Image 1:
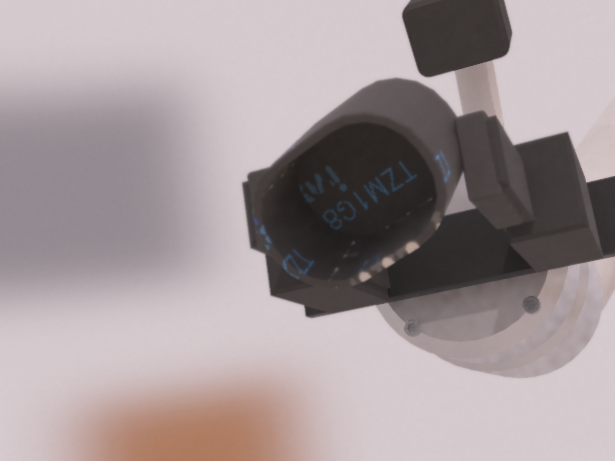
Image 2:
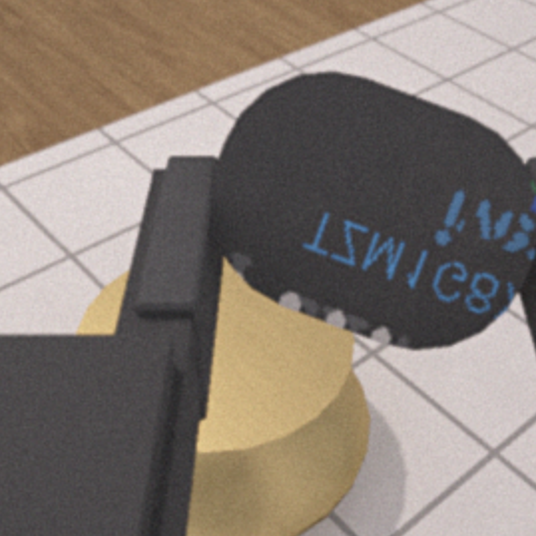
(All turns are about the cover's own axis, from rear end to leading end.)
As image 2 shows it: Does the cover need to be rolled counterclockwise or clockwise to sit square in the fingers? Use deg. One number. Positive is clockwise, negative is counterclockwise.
-20
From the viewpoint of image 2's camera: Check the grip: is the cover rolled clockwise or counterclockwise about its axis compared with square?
clockwise
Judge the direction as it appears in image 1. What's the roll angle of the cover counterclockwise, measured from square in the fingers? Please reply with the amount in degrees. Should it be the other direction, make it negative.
20
